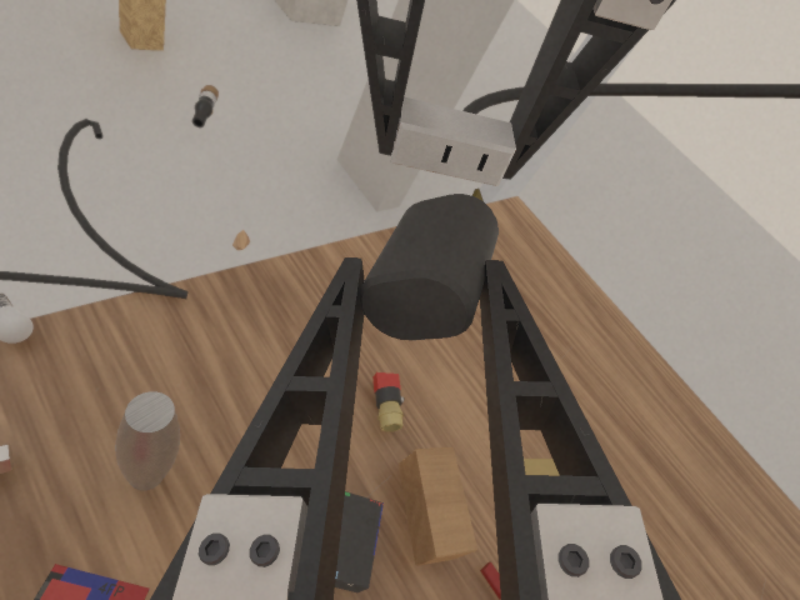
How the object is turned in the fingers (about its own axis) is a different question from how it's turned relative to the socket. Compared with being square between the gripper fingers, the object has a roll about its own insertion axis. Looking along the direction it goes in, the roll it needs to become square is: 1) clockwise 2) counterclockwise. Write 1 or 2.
1
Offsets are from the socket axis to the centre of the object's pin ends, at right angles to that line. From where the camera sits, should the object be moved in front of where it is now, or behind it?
in front
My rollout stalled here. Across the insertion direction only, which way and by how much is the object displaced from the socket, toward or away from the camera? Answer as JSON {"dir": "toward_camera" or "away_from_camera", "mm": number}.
{"dir": "away_from_camera", "mm": 4.4}
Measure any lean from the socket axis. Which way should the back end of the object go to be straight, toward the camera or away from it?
Away from the camera, by 11°.
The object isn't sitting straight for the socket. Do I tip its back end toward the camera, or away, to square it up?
Away
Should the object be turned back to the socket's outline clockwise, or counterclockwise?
clockwise
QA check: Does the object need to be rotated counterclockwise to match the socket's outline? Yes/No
No
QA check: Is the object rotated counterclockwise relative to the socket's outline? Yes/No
Yes
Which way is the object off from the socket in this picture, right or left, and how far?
Left, 1.9 mm
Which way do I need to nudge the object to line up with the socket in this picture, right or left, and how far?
Right, 1.9 mm
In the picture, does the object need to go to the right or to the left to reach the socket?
It needs to go to the right.
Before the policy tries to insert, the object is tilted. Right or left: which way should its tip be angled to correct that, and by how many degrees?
Left, 14 degrees
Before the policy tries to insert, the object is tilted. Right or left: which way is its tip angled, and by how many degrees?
Right, 14 degrees
